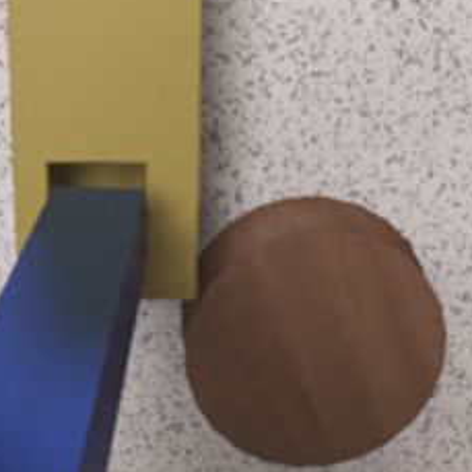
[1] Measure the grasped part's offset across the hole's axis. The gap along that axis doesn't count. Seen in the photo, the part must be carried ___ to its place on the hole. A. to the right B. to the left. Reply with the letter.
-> B
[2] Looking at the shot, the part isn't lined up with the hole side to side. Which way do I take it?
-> Left
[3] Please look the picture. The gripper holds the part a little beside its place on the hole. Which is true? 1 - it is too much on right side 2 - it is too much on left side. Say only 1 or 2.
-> 1
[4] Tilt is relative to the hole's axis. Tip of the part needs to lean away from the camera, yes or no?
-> Yes
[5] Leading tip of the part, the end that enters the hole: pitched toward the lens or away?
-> Toward the lens
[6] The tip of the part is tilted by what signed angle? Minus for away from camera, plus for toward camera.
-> +4°
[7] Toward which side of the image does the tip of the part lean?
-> Right
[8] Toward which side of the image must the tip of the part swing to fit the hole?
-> Left
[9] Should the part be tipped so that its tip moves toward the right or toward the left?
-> Its tip should move toward the left.
